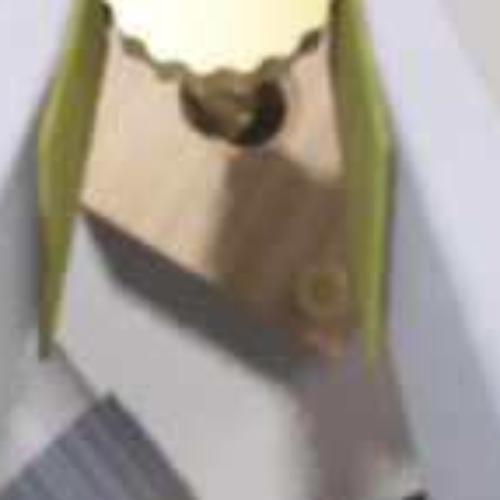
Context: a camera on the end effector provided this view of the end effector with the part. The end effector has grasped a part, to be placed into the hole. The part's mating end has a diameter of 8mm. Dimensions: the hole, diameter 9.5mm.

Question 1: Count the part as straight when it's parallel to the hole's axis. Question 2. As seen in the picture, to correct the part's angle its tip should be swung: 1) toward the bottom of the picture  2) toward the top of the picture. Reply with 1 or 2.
2

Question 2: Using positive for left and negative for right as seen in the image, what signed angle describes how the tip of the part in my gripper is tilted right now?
4°

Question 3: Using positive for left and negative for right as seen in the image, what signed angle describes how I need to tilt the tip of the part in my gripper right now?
-4°

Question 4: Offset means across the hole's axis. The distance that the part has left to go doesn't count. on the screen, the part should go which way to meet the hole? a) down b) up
b

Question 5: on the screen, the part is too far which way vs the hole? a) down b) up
a

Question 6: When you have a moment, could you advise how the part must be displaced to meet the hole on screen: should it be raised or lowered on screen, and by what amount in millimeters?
Raised, 2 mm

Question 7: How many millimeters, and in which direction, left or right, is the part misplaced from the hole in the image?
2 mm, left

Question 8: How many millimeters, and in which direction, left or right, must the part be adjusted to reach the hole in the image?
2 mm, right
